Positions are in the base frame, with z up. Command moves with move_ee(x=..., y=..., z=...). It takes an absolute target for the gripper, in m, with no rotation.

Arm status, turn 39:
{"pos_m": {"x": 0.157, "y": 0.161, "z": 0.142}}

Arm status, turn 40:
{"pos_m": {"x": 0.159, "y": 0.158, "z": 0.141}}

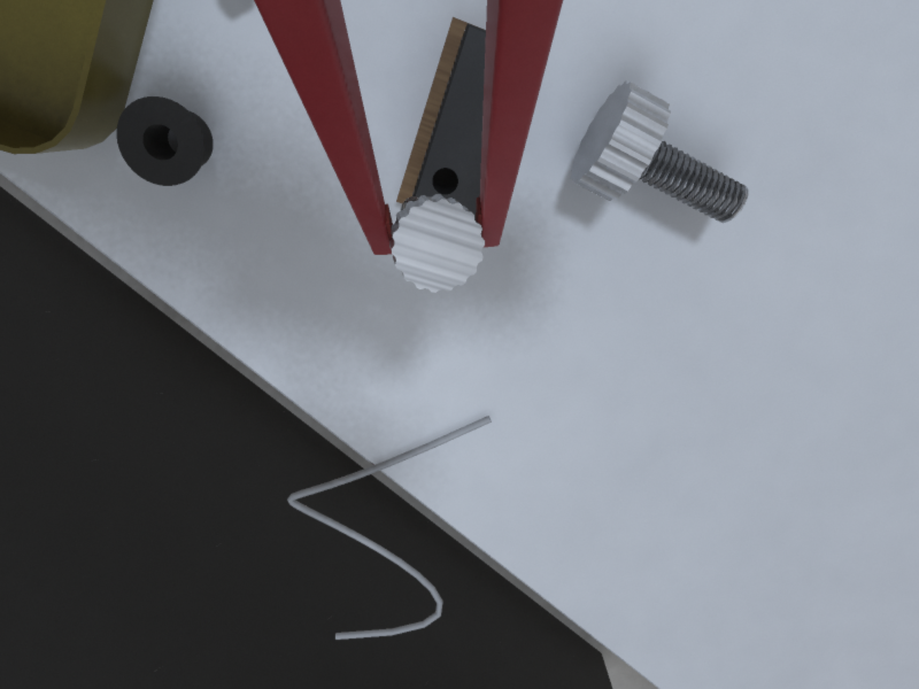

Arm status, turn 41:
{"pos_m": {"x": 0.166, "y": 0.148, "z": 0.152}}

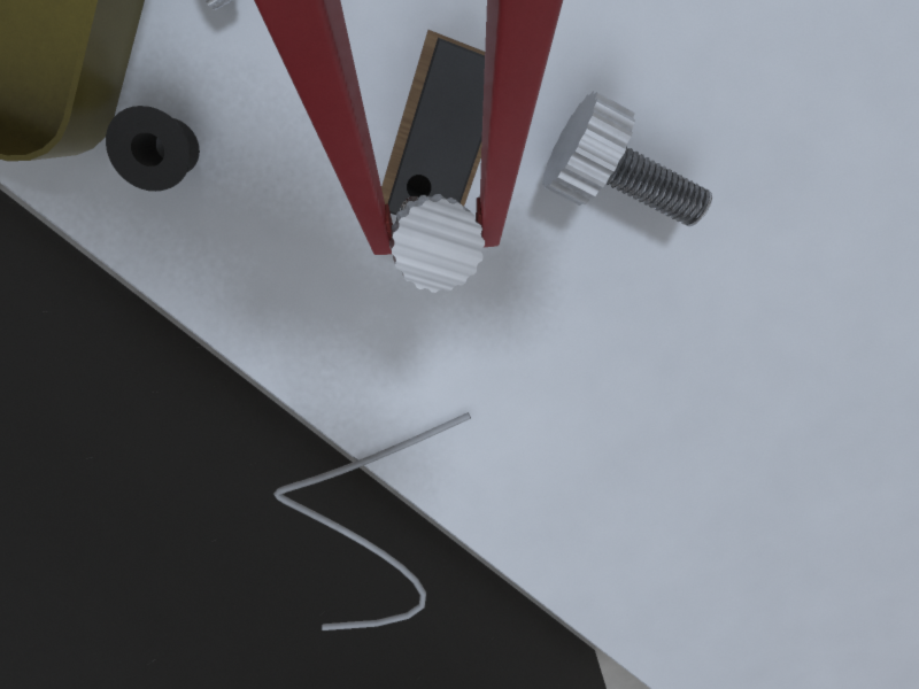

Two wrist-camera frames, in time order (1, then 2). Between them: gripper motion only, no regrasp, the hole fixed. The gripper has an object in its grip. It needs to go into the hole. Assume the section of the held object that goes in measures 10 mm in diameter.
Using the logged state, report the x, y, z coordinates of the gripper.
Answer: {"x": 0.166, "y": 0.148, "z": 0.152}

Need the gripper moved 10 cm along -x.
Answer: move_ee(x=0.066, y=0.148, z=0.152)
